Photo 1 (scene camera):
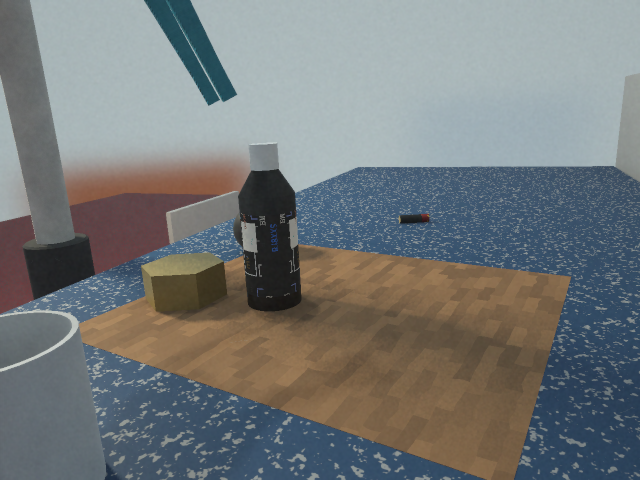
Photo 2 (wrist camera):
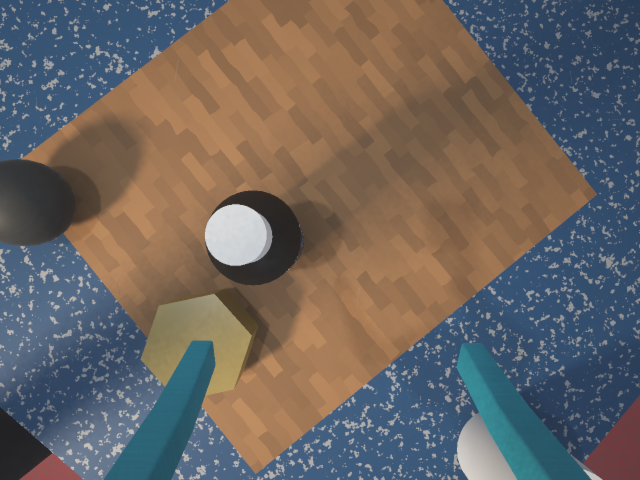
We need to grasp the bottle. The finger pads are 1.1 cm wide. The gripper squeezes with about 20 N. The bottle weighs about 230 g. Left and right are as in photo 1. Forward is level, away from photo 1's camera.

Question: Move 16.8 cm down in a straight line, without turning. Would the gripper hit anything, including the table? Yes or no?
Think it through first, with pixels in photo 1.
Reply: Path of the gripper's tip: (221, 100) to (239, 290)
Height above the table: 20.2 cm to 3.4 cm
Nothing is in the way.
Answer: No
